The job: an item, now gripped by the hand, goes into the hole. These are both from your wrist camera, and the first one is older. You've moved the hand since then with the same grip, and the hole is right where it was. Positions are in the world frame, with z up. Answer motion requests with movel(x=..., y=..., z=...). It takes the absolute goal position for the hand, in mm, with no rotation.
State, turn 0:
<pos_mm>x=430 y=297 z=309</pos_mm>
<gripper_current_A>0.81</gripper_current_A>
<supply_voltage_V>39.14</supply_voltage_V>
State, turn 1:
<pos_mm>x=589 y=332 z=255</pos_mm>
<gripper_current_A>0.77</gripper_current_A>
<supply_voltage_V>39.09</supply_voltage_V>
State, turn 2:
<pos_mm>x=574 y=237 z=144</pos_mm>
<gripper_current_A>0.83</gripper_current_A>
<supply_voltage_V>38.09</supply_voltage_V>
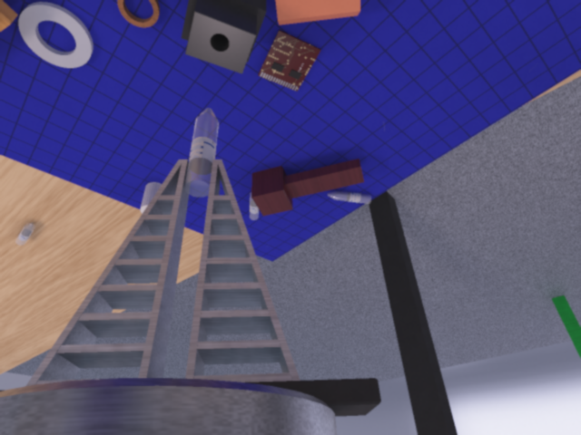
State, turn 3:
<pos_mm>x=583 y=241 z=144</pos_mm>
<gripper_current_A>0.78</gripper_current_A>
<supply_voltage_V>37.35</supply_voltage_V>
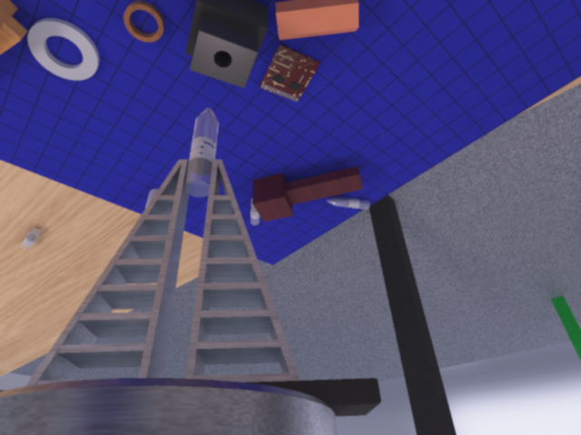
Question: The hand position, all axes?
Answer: x=583 y=241 z=144

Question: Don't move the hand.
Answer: movel(x=583, y=241, z=144)
